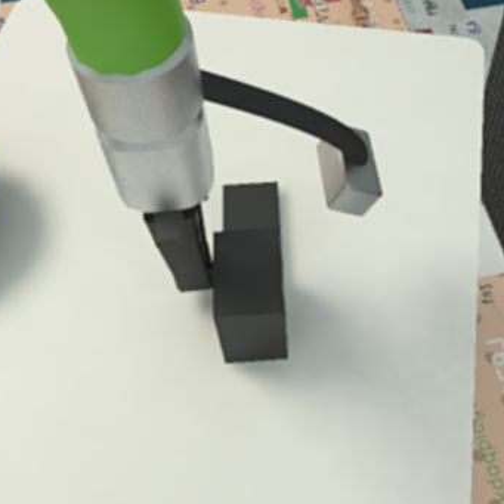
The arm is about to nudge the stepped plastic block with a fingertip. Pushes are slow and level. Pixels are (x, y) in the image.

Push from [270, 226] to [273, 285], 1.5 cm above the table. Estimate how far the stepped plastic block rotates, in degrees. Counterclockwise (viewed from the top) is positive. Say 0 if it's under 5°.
-8
